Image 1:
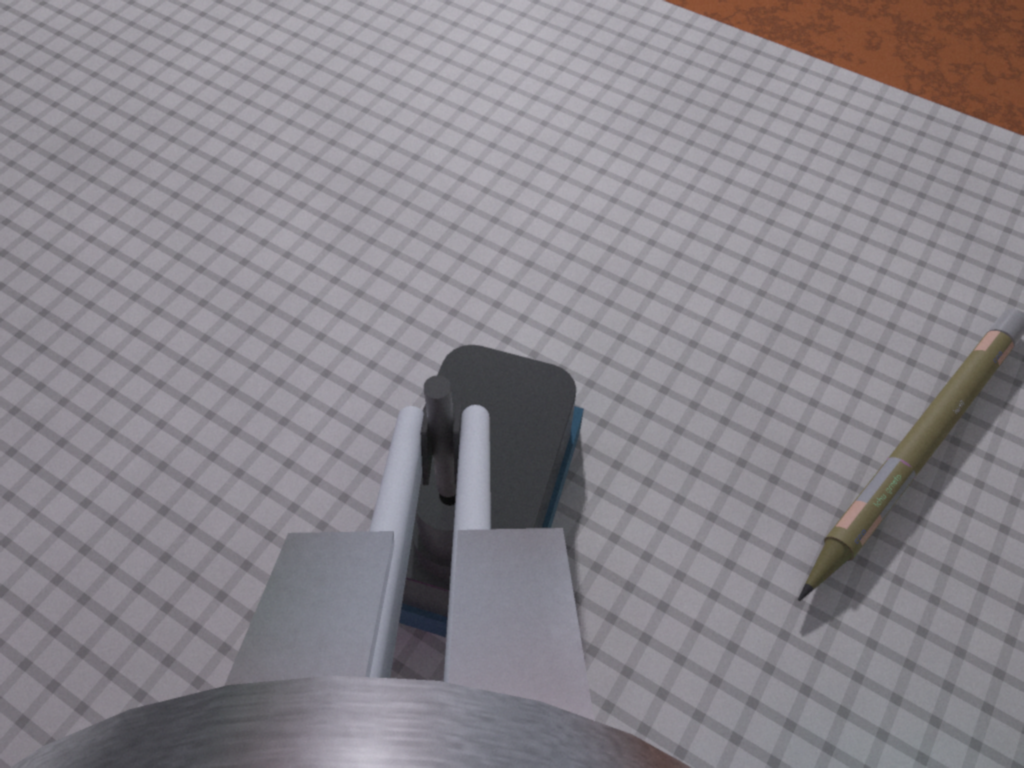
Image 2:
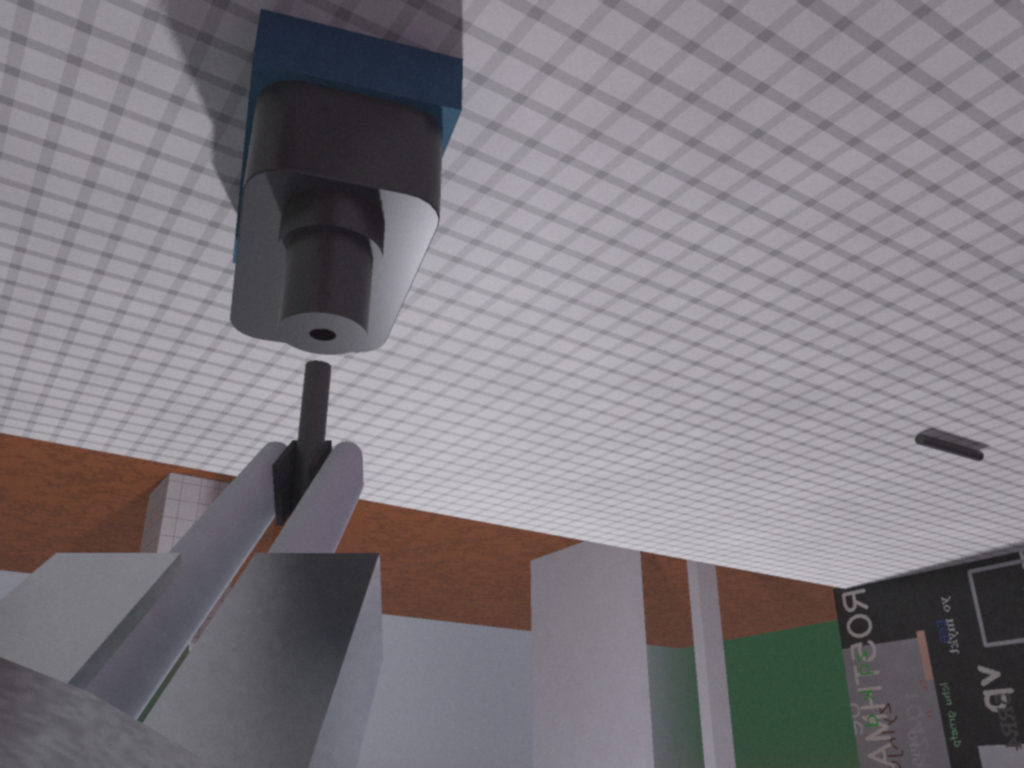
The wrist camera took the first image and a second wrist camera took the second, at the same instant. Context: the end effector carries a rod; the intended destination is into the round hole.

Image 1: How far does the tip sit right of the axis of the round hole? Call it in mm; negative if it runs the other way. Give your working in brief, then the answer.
Tip at (448, 486), round hole at (450, 495)
Gap along the axis ≈ 7.8 mm
Pushed straight in, it lands at (450, 500)
Its miss has a component of 0.9 px left
Scale that way ≈ 4.19 px/mm
Offset = 0.9 / 4.19 = 0.2 mm
So: -0.2

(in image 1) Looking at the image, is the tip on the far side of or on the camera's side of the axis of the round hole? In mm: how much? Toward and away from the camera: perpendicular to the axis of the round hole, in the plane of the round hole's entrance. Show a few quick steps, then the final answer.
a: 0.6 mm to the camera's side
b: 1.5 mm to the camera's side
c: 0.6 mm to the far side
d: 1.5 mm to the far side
Image 1: tip at (448, 486), round hole at (450, 495)
Image 2: tip at (318, 366), round hole at (322, 334)
Let g be the gap along the axis, d the offset away from image 1's camera, and s the offset to the right in image 1
s ≈ -0.2 mm
In image 1 it looks 2.0 mm out along the axis: 0.42 g + 0.91 d = 2.0
In image 2 it looks 6.3 mm out along the axis: 0.88 g + 0.44 d + 0.16 s = 6.3
Solving: g = 7.9 mm, d = -1.5 mm
So: b

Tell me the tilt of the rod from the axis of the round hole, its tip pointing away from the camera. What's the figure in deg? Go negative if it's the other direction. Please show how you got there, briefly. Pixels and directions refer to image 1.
If it were straight, the rod would be seen about 25° from end-on
It's seen about 25° from end-on
Its back end leans 25 - 25 = 0°
So: 0
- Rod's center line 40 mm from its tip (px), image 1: (438, 397)
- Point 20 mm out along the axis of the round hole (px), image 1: (446, 457)
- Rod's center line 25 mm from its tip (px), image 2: (306, 486)
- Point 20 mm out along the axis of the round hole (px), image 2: (314, 425)
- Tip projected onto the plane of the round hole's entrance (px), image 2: (321, 331)
